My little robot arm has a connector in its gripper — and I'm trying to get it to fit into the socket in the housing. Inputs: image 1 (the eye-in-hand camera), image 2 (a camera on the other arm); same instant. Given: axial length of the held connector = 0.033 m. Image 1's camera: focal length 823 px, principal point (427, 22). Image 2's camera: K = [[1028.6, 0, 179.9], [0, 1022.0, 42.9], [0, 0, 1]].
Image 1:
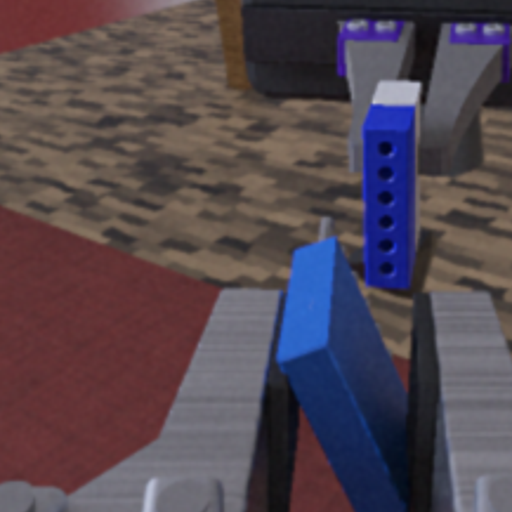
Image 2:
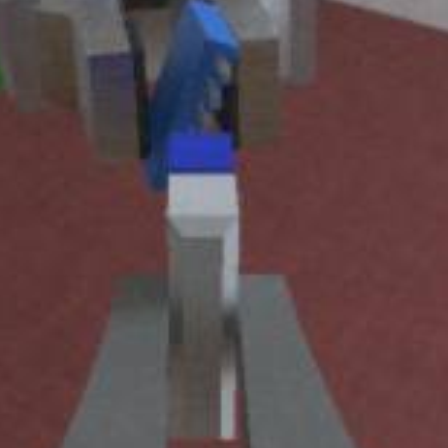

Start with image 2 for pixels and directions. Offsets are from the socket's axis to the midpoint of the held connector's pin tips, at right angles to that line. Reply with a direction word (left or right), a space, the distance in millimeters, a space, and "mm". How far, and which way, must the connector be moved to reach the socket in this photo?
left 1 mm
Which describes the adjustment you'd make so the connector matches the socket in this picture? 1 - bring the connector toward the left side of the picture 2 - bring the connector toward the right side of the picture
1
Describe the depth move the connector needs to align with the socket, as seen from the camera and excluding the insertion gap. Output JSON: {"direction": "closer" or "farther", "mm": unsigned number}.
{"direction": "farther", "mm": 2}
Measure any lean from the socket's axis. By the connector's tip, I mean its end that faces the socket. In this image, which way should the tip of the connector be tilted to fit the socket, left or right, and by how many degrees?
Left, 8 degrees
